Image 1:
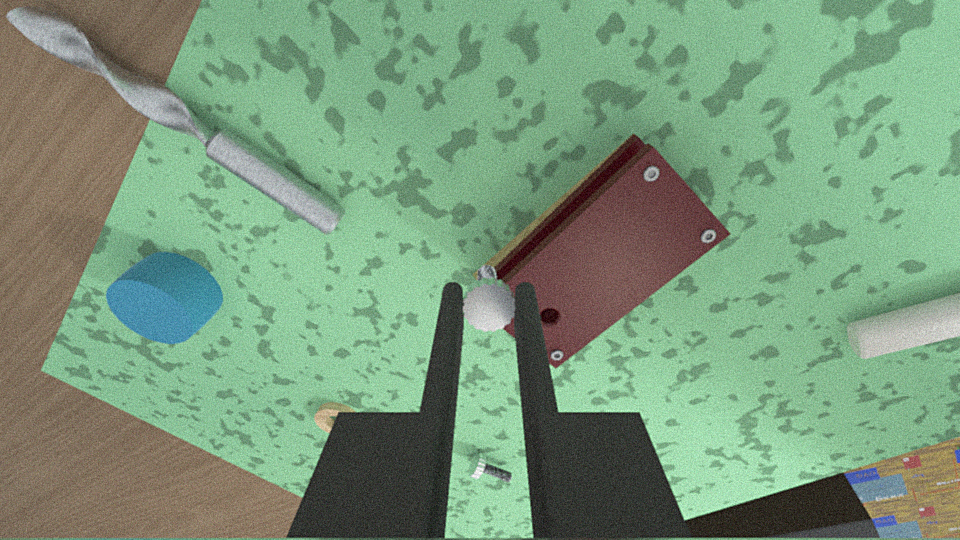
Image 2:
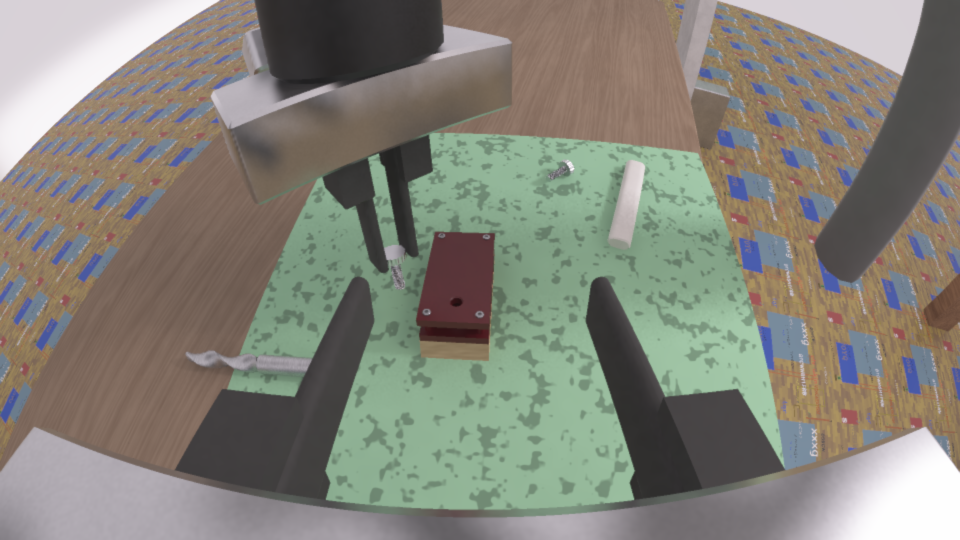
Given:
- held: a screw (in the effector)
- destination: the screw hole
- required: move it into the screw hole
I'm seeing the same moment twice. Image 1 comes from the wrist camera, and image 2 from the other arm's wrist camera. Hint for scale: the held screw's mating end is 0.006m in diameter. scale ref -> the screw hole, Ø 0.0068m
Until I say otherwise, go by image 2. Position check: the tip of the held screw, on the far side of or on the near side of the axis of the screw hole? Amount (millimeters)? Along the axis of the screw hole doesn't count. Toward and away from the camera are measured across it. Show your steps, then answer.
Image 2: leading end at (400, 286), screw hole at (456, 301)
Image 1: leading end at (486, 273), screw hole at (549, 317)
Let g be the gap along the axis, d the offset away from image 2's camera, and s the offset to the right in image 2
s ≈ -31.0 mm
In image 2 it looks 11.0 mm out along the axis: 0.66 g + 0.75 d + 0.07 s = 11.0
In image 1 it looks -17.7 mm out along the axis: 0.59 g - 0.61 d + 0.54 s = -17.7
Solving: g = 8.7 mm, d = 9.9 mm
Final answer: 9.9 mm to the far side
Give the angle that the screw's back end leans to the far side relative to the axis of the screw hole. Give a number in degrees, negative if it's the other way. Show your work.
If it were straight, the screw would be seen about 44° from end-on
It's seen about 52° from end-on
Its back end leans 52 - 44 = 8° to the far side, so its leading end points to the near side
Final answer: +8
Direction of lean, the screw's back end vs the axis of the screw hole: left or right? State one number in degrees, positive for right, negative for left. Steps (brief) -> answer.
Leading end at (400, 286)
20 mm back along its center line: (394, 259)
If it were straight, that would be at (395, 261)
The difference has a component of 0.9 px left
At about 1.8 px/mm, that's 0.9 / 1.8 = 0.5 mm
Its back end leans asin(0.5 / 20) = 1° that way, so its leading end points right
Final answer: -1
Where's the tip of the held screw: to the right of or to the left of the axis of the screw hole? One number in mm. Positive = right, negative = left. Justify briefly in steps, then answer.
Leading end at (400, 286), screw hole at (456, 301)
Gap along the axis ≈ 8.6 mm
Pushed straight in, it lands at (402, 296)
Its miss has a component of 52.6 px left
Scale that way ≈ 1.7 px/mm
Offset = 52.6 / 1.7 = 30.9 mm
Final answer: -30.9
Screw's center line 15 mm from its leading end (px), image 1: (488, 292)
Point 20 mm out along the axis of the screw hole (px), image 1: (557, 352)
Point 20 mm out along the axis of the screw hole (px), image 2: (454, 277)
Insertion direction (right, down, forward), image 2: [0.01, 0.71, 0.70]
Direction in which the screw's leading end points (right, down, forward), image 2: [0.06, 0.79, 0.61]
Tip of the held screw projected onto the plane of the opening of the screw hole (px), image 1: (486, 260)
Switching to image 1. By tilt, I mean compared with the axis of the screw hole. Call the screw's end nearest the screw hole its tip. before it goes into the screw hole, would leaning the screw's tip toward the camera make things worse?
no
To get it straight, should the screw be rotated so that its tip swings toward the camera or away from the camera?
Toward the camera
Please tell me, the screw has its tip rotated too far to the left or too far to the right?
Too far to the left.
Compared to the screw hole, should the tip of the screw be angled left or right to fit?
Right.
